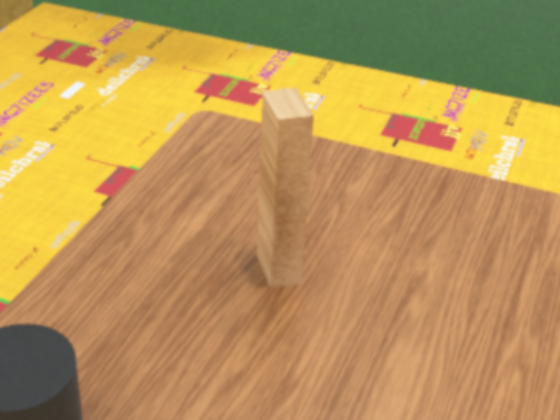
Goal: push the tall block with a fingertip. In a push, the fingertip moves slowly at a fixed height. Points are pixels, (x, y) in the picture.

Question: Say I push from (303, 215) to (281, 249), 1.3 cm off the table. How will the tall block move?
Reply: It slides, and turns counterclockwise by about 30° (seen from above).
